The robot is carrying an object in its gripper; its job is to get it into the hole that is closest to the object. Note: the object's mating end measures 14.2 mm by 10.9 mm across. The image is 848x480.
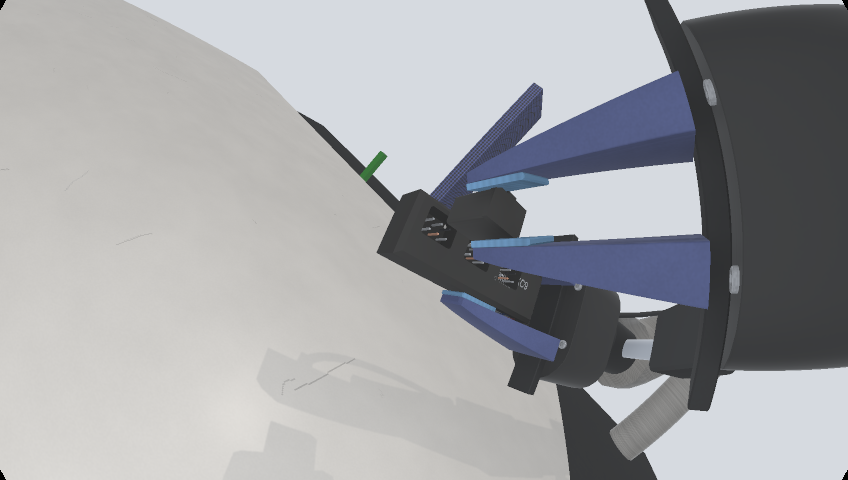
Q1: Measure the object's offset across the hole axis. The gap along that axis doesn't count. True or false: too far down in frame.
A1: False
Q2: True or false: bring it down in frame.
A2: True
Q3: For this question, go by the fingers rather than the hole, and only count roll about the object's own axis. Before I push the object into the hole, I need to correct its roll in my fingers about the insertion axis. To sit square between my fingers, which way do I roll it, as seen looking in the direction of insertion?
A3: Counterclockwise
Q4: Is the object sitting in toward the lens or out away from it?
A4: out
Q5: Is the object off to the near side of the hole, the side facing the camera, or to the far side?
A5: far
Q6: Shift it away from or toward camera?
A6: Toward
